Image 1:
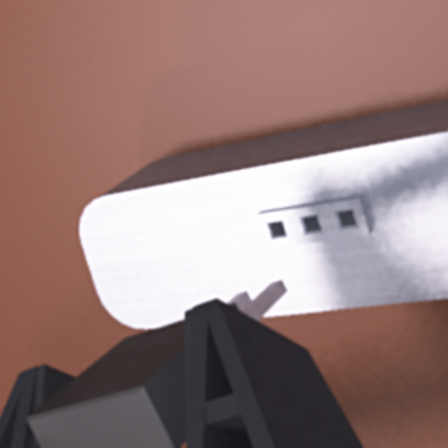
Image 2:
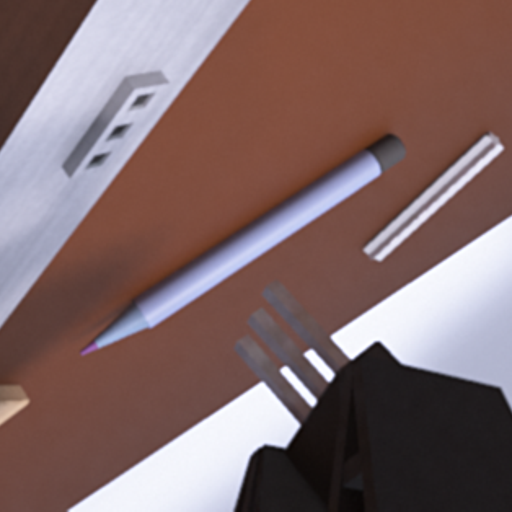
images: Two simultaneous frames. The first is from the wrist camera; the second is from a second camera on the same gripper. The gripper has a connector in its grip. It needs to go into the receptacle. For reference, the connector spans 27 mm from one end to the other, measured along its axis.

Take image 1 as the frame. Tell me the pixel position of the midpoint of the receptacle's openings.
[310, 224]
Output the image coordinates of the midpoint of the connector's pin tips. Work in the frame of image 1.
[245, 297]
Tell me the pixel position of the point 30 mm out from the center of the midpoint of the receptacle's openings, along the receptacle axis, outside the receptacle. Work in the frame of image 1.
[229, 325]
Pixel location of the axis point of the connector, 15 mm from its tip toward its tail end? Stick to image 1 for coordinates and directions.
[171, 365]
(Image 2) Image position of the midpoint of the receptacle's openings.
[119, 131]
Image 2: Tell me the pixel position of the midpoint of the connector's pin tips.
[254, 315]
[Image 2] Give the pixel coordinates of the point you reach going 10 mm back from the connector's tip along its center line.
[320, 388]
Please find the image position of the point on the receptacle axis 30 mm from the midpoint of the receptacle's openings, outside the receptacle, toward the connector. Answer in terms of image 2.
[280, 360]
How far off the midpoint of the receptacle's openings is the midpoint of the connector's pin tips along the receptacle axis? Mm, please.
24.7 mm
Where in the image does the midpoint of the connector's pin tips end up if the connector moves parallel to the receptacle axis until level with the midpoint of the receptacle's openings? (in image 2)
[124, 131]
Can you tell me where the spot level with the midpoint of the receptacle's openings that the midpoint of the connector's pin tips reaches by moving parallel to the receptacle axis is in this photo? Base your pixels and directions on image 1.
[309, 219]
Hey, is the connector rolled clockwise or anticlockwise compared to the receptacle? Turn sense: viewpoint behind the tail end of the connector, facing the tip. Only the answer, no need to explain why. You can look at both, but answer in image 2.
anticlockwise
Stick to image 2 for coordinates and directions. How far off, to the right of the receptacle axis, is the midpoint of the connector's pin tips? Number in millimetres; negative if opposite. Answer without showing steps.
0.5
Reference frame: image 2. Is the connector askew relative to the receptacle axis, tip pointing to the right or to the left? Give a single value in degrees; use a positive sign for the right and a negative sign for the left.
-6
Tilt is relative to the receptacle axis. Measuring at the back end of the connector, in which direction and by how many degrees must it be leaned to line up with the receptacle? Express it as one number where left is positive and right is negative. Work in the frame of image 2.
+6°
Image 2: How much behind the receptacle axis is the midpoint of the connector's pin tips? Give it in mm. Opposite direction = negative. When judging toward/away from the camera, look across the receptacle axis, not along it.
0.6
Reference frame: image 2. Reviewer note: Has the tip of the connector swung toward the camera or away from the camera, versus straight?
The tip has swung 6° away from the camera.
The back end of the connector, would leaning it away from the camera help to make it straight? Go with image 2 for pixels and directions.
Yes
